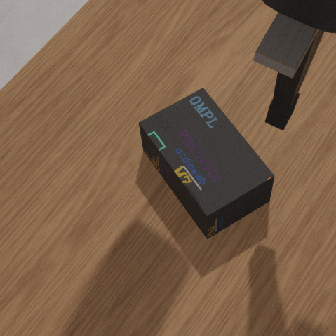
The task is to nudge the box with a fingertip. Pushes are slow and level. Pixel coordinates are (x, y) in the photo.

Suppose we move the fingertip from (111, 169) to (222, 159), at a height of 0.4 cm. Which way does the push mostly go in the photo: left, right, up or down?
right

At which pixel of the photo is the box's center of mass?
(205, 162)

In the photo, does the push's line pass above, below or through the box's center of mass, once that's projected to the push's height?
Above it

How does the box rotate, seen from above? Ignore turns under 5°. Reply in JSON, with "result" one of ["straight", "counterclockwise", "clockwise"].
{"result": "clockwise"}
